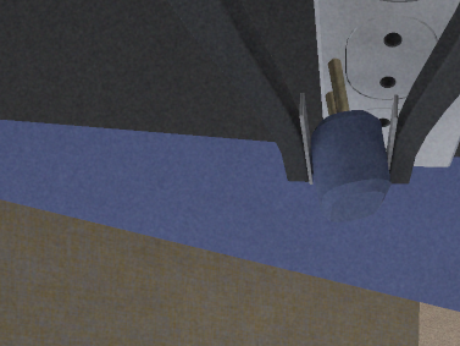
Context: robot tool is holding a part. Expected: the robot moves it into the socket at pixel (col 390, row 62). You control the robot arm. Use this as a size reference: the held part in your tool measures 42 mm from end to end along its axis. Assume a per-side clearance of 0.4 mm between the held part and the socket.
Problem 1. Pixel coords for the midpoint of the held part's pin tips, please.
[332, 78]
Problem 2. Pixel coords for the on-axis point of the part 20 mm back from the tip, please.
[343, 141]
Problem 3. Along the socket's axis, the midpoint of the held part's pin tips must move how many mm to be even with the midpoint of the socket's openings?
5.9 mm
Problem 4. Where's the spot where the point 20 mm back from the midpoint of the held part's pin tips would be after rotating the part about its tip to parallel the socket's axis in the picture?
[331, 137]
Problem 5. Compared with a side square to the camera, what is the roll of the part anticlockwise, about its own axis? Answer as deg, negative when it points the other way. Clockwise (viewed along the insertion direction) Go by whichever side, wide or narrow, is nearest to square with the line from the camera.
-9
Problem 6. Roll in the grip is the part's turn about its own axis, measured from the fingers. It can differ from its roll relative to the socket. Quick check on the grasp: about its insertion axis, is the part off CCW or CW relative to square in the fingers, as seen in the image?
CW
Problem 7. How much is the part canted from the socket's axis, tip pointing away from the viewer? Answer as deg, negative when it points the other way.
-9
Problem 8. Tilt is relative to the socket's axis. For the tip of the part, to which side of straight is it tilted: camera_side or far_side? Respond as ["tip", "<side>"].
["tip", "camera_side"]
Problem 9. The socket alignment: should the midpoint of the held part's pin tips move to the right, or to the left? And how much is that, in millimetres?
Right, 19.5 mm
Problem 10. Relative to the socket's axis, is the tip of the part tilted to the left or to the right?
Left
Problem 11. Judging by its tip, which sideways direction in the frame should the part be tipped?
Right
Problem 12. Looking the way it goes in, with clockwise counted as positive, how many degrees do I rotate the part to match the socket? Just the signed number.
-4
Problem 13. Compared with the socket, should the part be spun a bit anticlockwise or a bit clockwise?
anticlockwise
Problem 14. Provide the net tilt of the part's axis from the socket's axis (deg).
15 deg
